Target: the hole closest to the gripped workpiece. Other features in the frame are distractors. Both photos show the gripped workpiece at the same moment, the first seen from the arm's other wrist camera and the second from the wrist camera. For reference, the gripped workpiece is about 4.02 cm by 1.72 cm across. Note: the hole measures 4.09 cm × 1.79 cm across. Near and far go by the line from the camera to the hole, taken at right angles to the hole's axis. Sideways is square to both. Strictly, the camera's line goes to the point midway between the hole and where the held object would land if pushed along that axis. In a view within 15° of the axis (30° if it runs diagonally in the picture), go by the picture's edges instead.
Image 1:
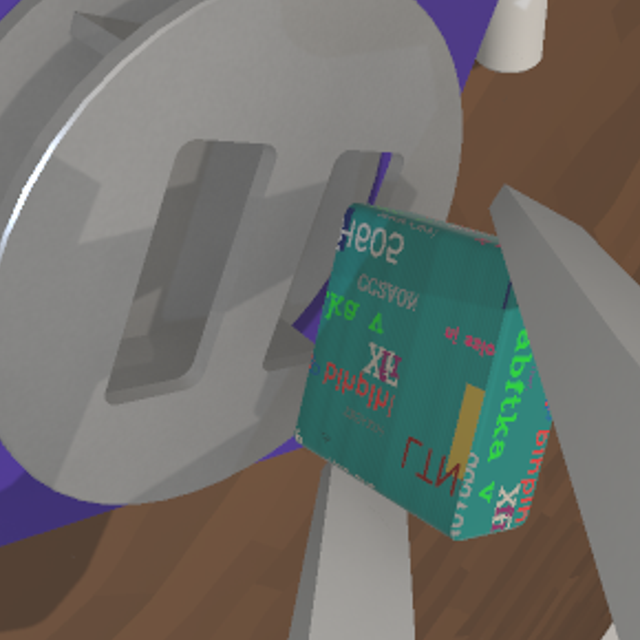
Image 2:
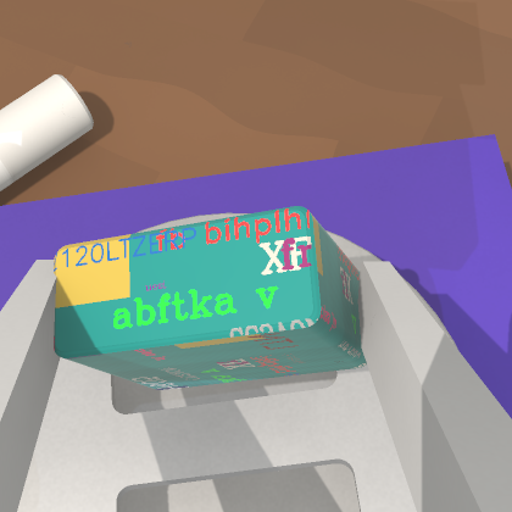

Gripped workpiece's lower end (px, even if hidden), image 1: (355, 324)
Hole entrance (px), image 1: (333, 263)
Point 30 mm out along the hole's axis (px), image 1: (470, 357)
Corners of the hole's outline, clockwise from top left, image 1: (339, 149), (408, 153), (329, 358), (258, 373)
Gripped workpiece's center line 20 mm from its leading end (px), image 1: (442, 363)
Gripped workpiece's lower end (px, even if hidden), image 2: (254, 331)
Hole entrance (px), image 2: (220, 354)
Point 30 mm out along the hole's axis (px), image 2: (199, 285)
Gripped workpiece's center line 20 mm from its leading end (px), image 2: (215, 306)
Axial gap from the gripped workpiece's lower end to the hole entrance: 8.4 mm
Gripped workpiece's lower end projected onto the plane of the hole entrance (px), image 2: (258, 348)
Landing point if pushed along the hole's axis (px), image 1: (321, 299)
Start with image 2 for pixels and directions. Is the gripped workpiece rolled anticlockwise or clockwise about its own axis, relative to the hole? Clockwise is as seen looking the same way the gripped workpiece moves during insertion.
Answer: Clockwise
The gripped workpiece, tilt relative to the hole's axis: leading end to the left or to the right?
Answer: Right
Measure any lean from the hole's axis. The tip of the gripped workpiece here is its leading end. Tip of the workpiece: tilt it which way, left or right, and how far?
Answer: 16° to the left
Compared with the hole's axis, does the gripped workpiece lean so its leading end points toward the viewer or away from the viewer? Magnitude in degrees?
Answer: 7° away
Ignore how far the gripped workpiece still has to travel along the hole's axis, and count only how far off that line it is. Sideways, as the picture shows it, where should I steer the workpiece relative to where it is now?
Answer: Further left
